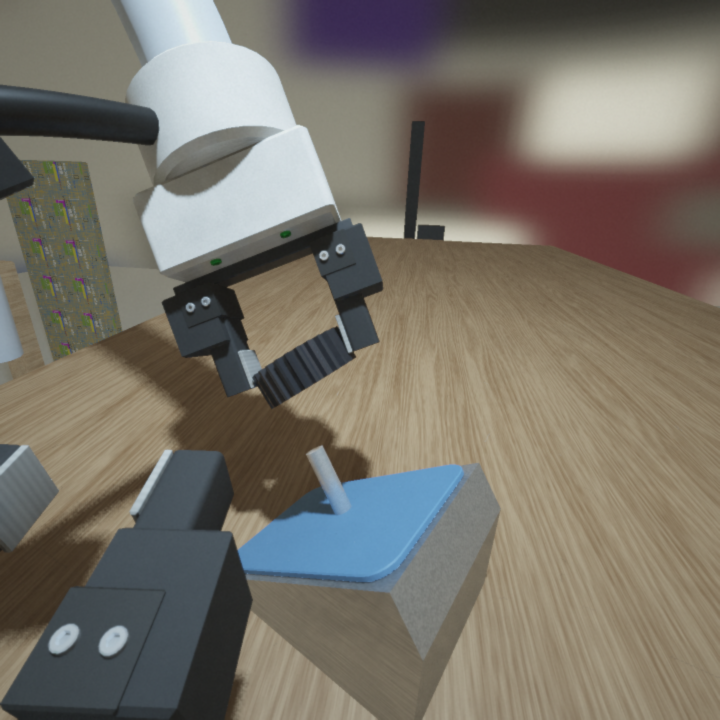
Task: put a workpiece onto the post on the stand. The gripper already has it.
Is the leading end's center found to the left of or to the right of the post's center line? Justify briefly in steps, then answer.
Leading end at [314, 382], post at [314, 450]
Gap along the axis ≈ 30.0 mm
Pushed straight on, it lands at [340, 436]
Its miss has a component of 29.7 px to the right
Scale that way ≈ 2.04 px/mm
Offset = 29.7 / 2.04 = 14.6 mm
Final answer: Right
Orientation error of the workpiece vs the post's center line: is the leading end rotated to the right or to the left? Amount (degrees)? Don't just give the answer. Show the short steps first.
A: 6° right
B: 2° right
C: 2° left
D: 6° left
Leading end at [314, 382]
10 mm back along its center line: [304, 365]
If it were straight, that would be at [305, 364]
The difference has a component of 2.0 px to the left
At about 2.02 px/mm, that's 2.0 / 2.02 = 1.0 mm
Its rear end leans asin(1.0 / 10) = 6° that way, so its leading end points to the right
Final answer: A
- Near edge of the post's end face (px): [314, 451]
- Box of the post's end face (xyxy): [306, 445, 322, 454]
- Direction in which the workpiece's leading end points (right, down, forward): [0.52, 0.85, 0.03]
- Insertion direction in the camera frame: [0.43, 0.90, 0.03]
